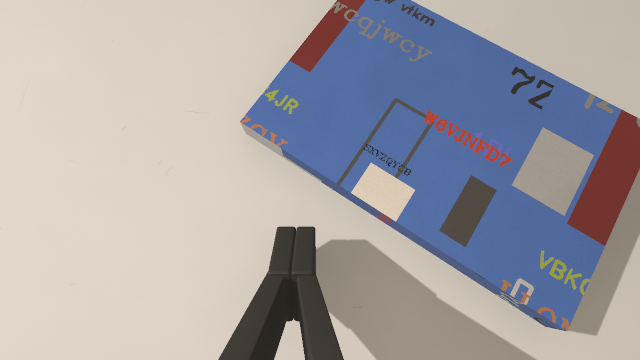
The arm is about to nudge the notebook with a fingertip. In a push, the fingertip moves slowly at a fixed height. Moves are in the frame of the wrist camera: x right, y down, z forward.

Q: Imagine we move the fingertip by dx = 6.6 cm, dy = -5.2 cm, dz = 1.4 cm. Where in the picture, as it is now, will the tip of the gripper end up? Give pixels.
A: (453, 120)

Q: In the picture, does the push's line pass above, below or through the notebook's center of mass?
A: Through it

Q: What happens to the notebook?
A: It slides along with almost no turn.

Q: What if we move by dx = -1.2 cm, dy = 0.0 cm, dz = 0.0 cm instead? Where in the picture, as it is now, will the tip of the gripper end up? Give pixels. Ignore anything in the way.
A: (267, 249)
